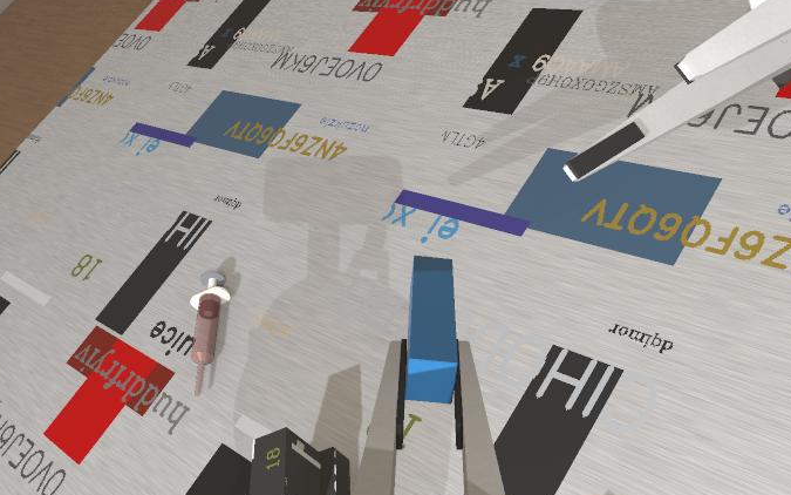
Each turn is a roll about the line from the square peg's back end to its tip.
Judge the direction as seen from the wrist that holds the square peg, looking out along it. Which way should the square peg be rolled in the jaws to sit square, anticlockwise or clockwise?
anticlockwise

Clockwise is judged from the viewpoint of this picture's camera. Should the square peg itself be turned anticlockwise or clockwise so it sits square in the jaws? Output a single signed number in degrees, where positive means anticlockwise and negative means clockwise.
6

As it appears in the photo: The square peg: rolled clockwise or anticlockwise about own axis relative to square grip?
clockwise
